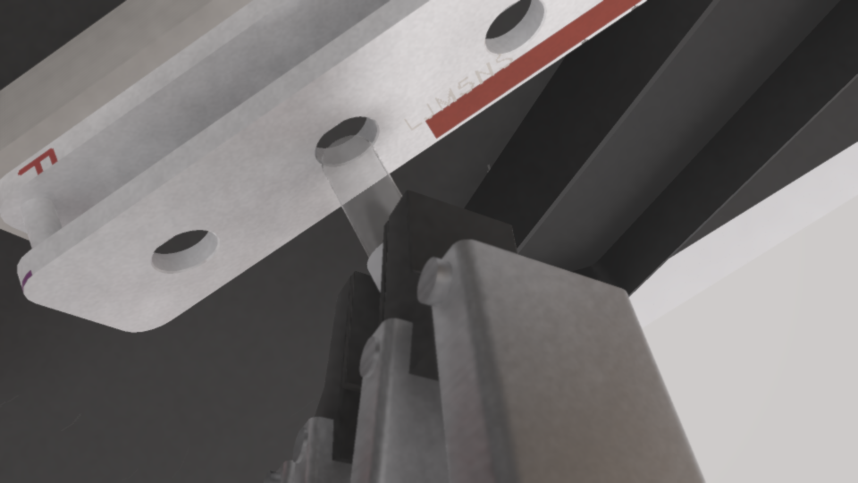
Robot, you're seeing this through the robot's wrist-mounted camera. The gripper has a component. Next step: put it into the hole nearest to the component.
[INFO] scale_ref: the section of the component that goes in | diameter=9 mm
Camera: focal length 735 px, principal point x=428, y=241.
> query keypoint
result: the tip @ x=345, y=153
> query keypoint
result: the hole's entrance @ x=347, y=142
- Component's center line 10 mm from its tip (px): x=370, y=199
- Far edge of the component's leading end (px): x=352, y=165
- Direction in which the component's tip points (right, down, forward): [-0.45, -0.77, 0.45]
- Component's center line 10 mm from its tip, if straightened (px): x=372, y=199
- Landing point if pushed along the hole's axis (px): x=340, y=145
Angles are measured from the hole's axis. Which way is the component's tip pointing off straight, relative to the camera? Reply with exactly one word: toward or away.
away
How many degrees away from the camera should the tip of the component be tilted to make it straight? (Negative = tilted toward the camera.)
-2°
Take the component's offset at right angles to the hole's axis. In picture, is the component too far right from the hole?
No
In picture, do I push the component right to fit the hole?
Yes
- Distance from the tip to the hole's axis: 1.3 mm
